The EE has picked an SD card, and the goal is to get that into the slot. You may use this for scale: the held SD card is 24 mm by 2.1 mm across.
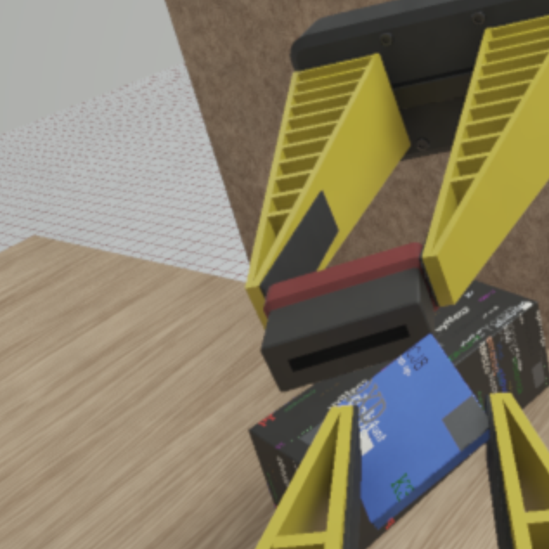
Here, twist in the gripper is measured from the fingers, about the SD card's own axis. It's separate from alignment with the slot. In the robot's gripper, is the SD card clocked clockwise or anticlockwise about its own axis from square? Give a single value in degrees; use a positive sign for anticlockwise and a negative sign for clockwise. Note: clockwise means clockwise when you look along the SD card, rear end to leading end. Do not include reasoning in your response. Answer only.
+30
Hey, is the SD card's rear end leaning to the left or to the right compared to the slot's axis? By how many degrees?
16° right
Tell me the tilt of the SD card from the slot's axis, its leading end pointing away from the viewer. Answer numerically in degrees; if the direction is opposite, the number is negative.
+7
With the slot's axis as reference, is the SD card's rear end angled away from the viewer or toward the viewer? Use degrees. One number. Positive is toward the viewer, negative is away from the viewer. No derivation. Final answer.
+7
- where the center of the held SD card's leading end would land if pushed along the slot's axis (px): [383, 339]
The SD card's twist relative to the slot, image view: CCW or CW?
CCW
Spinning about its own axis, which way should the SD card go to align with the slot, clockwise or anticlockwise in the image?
It should go clockwise.
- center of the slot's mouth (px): [349, 348]
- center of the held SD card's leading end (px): [382, 375]
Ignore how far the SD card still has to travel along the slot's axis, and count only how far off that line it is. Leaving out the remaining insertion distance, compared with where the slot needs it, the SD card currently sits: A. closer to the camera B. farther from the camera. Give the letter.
A
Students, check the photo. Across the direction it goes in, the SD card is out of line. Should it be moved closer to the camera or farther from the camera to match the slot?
Farther
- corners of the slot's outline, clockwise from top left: [287, 359], [405, 324], [410, 336], [293, 372]
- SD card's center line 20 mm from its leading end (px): [413, 434]
